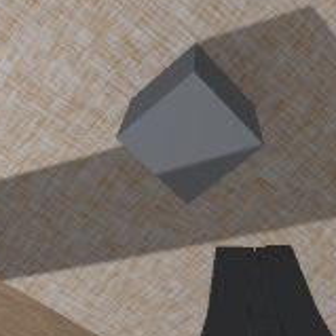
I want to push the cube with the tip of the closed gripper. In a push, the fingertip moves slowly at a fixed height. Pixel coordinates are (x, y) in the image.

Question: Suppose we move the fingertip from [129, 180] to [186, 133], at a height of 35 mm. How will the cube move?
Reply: It slides along with almost no turn.
